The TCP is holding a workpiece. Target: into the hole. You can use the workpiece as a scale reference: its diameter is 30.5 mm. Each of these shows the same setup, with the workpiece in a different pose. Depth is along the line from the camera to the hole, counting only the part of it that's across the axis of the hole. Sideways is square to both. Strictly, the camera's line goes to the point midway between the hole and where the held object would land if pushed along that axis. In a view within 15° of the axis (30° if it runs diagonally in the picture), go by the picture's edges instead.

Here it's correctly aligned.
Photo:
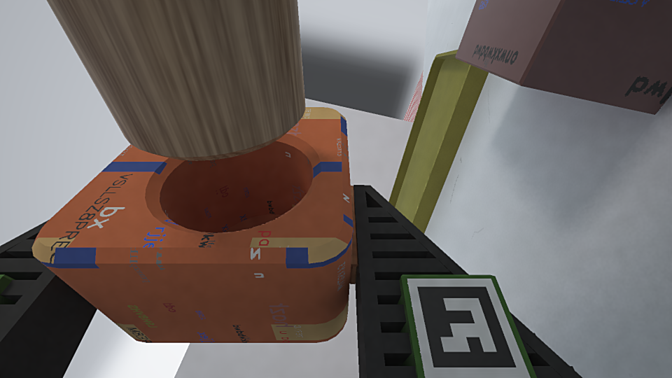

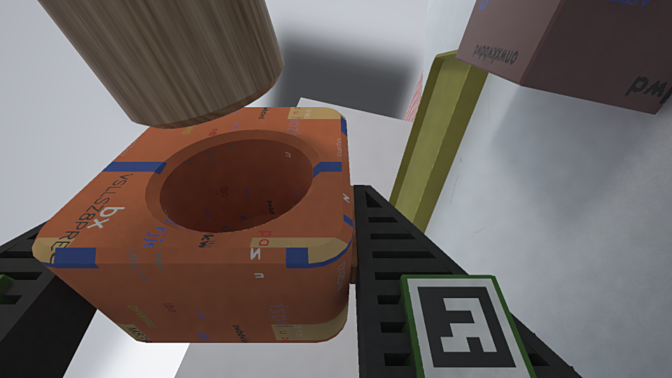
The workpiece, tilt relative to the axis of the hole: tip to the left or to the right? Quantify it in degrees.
11.1 degrees right

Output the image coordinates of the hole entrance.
(238, 169)

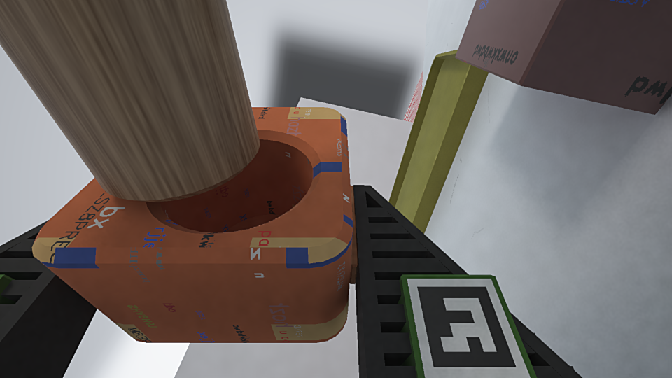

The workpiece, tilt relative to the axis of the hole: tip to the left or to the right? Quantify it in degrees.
0.7 degrees right

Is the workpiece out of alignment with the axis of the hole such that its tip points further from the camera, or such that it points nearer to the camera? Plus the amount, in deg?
3.9 degrees nearer

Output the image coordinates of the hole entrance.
(238, 169)

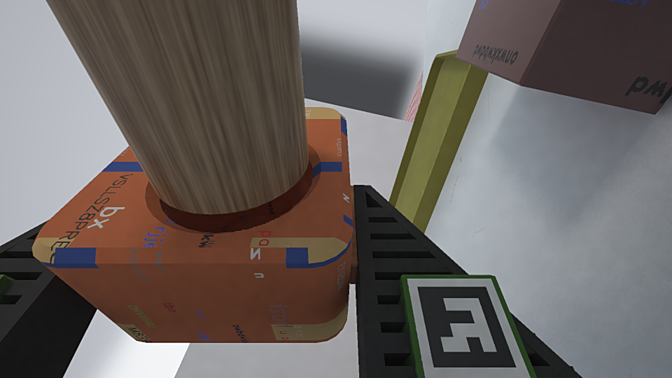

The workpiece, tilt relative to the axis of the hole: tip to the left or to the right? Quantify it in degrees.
0.0 degrees

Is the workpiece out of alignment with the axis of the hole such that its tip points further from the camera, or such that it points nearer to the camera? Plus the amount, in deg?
0.0 degrees

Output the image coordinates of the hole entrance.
(238, 169)

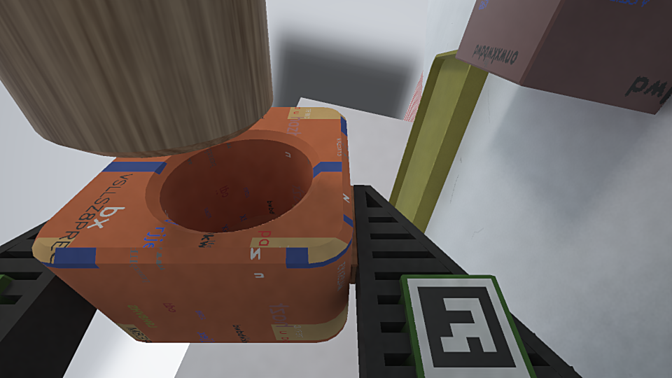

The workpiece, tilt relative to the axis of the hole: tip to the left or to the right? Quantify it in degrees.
4.3 degrees left

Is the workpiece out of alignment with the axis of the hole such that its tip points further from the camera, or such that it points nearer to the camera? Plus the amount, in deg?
0.0 degrees

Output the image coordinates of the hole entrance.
(238, 169)

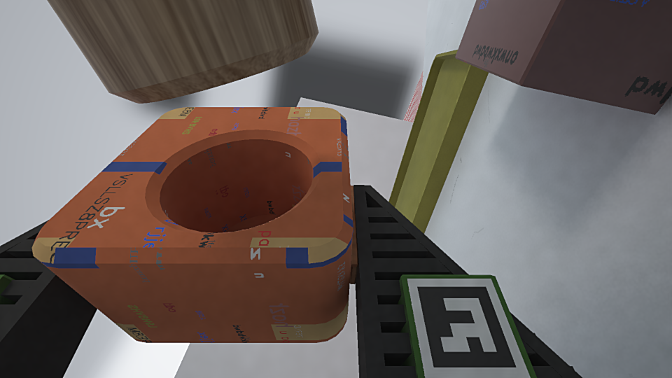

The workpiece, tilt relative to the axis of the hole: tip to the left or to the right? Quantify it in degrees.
9.2 degrees right

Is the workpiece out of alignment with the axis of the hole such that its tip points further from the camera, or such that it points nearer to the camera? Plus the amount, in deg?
11.8 degrees nearer

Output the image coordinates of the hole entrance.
(238, 169)

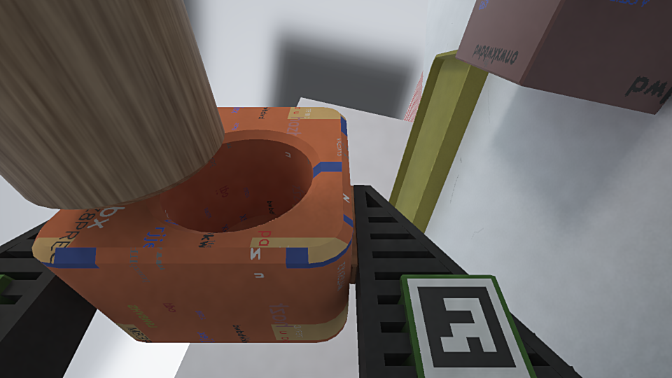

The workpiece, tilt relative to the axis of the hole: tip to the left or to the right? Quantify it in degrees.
0.9 degrees right

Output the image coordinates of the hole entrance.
(238, 169)

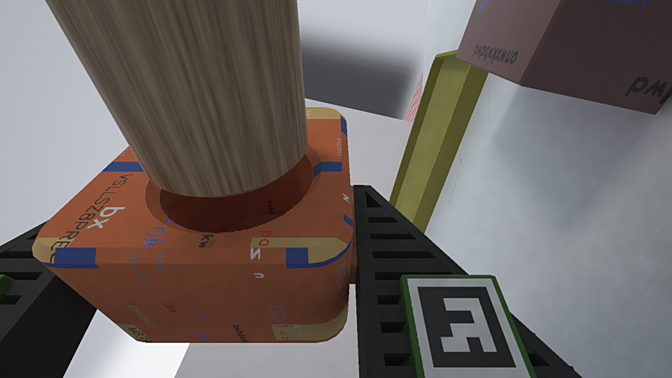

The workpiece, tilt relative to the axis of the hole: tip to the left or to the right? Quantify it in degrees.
0.2 degrees right

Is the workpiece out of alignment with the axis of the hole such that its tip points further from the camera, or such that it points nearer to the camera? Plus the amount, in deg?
0.2 degrees further

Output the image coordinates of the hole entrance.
(238, 169)
